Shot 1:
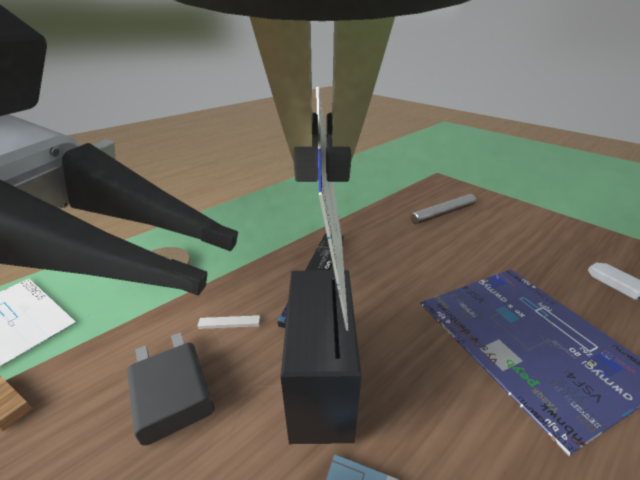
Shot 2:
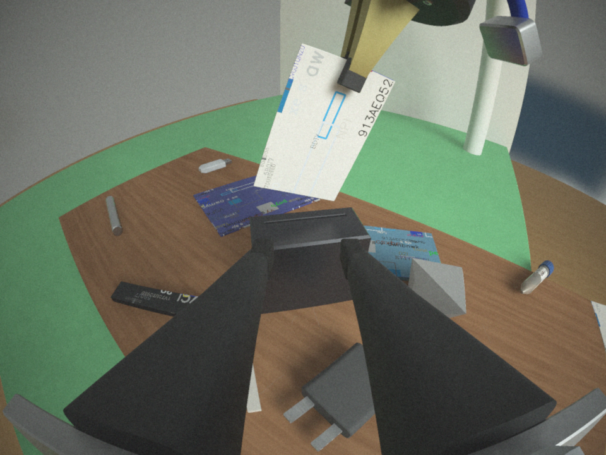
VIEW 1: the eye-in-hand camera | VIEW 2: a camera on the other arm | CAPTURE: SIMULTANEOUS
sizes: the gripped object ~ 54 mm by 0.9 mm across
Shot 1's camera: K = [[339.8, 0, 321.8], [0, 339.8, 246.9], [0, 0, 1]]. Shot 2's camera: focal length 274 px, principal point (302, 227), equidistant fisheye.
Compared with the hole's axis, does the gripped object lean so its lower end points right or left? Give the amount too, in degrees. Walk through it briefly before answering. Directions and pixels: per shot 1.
Lower end at (343, 279)
50 mm back along its center line: (332, 212)
If it were straight, that would be at (347, 188)
The difference has a component of 14.2 px left
At about 2.49 px/mm, that's 14.2 / 2.49 = 5.7 mm
Its top leans asin(5.7 / 50) = 7° that way, so its lower end points right
So: 7° right

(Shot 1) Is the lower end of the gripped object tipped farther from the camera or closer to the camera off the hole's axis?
Farther

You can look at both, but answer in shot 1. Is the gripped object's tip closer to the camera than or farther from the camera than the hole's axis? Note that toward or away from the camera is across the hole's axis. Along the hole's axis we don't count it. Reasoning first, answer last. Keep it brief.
Shot 1: lower end at (343, 279), hole at (335, 313)
Shot 2: lower end at (295, 193), hole at (306, 218)
Let g be the gap along the axis, d the offset away from shot 1's camera, and s the offset to the right in shot 1
s ≈ 3.6 mm
In shot 1 it looks 16.6 mm out along the axis: 0.69 g + 0.72 d - 0.01 s = 16.6
In shot 2 it looks -7.1 mm across the axis (right is positive): -0.99 d - 0.15 s = -7.1
Solving: g = 17.2 mm, d = 6.6 mm
So: Farther
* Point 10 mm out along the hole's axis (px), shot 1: (335, 299)
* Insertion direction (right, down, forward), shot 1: [0.00, 0.82, 0.57]
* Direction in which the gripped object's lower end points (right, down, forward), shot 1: [0.14, 0.60, 0.79]
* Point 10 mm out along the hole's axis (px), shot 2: (306, 205)
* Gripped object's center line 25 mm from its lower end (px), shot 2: (309, 160)
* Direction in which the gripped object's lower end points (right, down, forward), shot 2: [-0.34, 0.71, 0.62]
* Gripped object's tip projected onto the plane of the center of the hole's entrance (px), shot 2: (295, 216)
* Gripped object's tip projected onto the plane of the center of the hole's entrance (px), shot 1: (342, 304)

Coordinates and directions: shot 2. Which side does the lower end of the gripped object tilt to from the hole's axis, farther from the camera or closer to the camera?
Farther
